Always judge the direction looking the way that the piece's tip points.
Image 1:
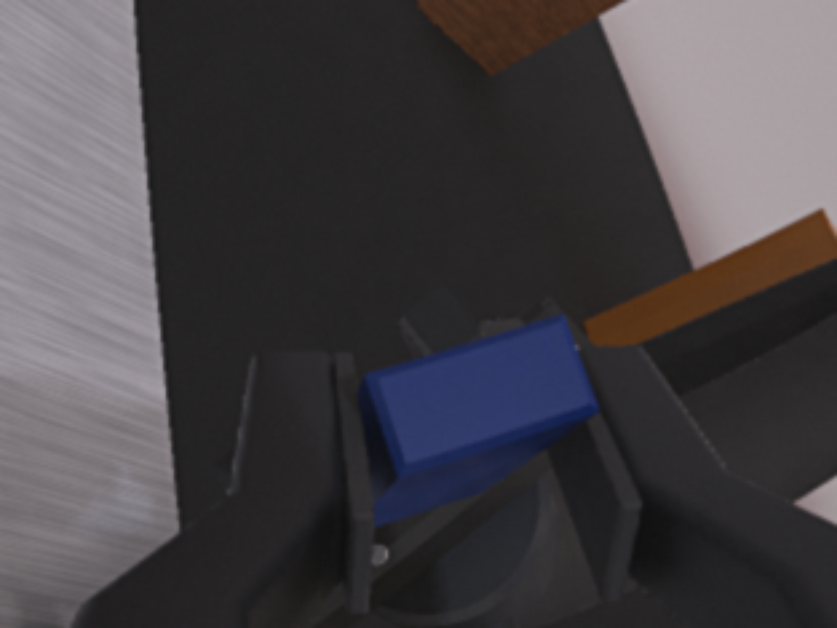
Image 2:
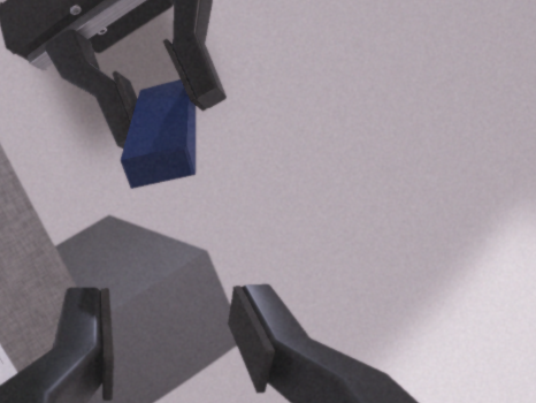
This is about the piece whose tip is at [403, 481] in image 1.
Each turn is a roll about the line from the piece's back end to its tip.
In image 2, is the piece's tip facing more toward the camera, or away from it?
Toward
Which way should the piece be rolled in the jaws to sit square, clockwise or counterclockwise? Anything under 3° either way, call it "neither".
Clockwise
